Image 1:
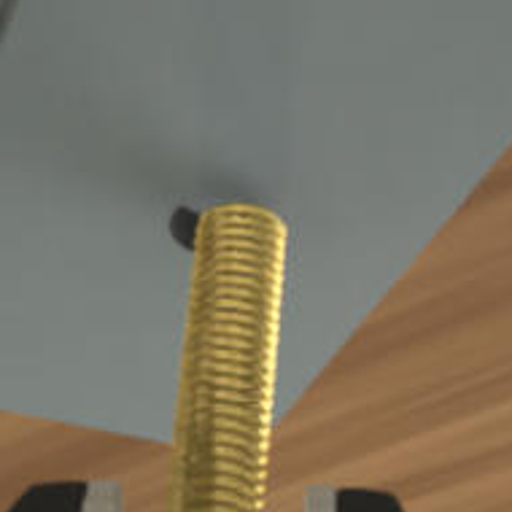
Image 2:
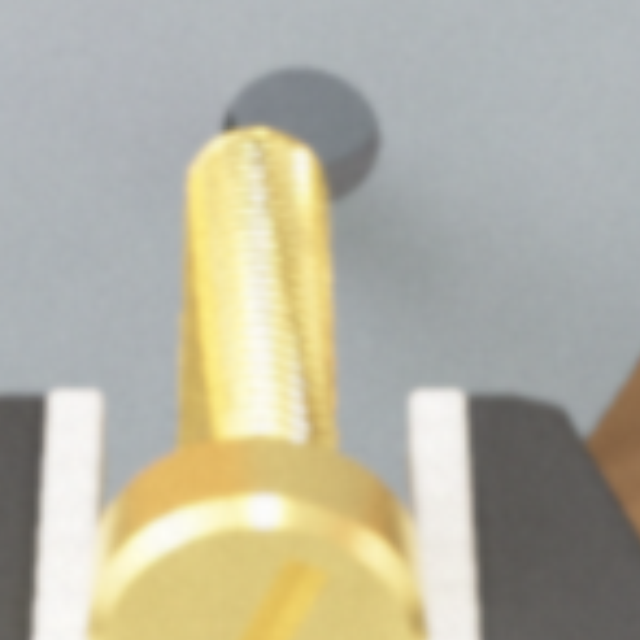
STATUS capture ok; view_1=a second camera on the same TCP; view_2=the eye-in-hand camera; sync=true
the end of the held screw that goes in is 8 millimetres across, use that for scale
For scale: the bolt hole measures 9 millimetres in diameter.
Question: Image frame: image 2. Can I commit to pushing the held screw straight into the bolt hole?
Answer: Not yet. Tilt the held screw's rear end 3° left and 3° away from the camera, pivoting on its tip. Shift the held screw 2 mm right and 3 mm towards the camera. Then guide it straight in.
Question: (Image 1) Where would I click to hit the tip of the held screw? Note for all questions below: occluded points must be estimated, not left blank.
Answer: [241, 225]
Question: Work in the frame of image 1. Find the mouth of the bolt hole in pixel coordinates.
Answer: [217, 227]
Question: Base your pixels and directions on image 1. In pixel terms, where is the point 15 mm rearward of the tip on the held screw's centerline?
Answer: [227, 367]
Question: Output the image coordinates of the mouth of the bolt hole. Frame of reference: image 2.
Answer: [301, 138]
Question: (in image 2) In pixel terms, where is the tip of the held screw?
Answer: [256, 188]
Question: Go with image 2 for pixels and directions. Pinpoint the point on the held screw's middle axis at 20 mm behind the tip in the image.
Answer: [256, 370]
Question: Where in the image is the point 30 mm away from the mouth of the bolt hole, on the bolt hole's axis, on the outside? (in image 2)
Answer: [269, 438]
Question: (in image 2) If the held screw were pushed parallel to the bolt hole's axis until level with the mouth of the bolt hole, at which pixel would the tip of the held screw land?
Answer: [258, 173]
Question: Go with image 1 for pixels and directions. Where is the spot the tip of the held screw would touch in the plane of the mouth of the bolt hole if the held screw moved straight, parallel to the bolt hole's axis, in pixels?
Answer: [241, 211]
